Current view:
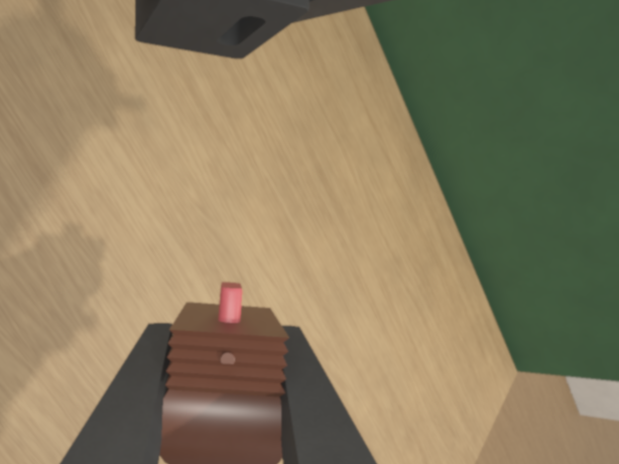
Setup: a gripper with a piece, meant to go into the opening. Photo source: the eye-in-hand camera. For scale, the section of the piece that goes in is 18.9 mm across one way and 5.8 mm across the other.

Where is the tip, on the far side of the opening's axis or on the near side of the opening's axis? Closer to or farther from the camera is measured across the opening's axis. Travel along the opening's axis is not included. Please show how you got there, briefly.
Tip at (231, 285), opening at (240, 31)
Gap along the axis ≈ 64.5 mm
Pushed straight in, it lands at (236, 45)
Its miss has a component of 13.6 px to the far side
Scale that way ≈ 1.47 px/mm
Offset = 13.6 / 1.47 = 9.3 mm
Final answer: Far side
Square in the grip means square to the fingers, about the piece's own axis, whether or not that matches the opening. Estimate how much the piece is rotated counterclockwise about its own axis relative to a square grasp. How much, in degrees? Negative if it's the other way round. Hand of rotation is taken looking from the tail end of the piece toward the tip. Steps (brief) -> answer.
Across its tip, its midline runs from (221, 284) to (241, 285)
Square in the fingers, that would run from (221, 284) to (241, 285)
So it's rolled about 0°
Final answer: 0
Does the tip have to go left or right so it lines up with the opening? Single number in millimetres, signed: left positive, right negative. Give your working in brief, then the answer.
Tip at (231, 285), opening at (240, 31)
Gap along the axis ≈ 64.5 mm
Pushed straight in, it lands at (236, 45)
Its miss has a component of 3.6 px left
Scale that way ≈ 3.86 px/mm
Offset = 3.6 / 3.86 = 0.9 mm
Final answer: -0.9
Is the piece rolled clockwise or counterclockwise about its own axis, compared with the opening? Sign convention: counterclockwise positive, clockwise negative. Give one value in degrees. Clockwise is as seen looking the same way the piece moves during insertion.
23
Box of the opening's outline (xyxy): [217, 16, 264, 45]
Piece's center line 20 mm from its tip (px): (225, 357)
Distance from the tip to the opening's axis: 9.3 mm
